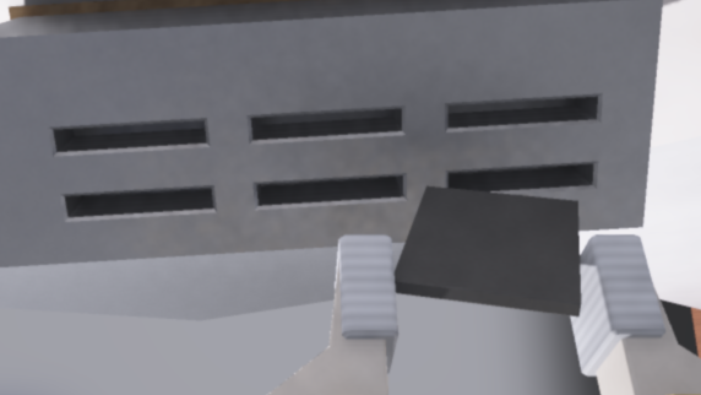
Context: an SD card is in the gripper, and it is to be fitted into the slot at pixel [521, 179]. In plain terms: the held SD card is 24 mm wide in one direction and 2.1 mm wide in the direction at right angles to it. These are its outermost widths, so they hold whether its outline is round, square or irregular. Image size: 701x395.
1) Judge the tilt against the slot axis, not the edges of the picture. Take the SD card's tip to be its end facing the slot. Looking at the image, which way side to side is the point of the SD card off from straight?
Right

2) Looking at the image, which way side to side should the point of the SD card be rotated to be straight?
Left

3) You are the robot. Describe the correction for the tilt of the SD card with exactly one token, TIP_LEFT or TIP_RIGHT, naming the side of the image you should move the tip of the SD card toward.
TIP_LEFT

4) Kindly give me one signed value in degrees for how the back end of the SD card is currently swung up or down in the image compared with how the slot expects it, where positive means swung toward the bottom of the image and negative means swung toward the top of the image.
+7°

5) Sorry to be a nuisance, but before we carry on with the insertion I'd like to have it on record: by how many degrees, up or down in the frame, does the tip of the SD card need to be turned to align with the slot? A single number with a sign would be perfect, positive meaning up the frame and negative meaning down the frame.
-7°

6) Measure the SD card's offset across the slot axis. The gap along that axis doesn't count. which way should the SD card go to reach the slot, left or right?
right

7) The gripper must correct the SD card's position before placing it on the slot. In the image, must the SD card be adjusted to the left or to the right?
To the right

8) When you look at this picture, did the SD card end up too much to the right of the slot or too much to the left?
left

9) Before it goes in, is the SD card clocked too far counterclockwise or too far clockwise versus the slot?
clockwise
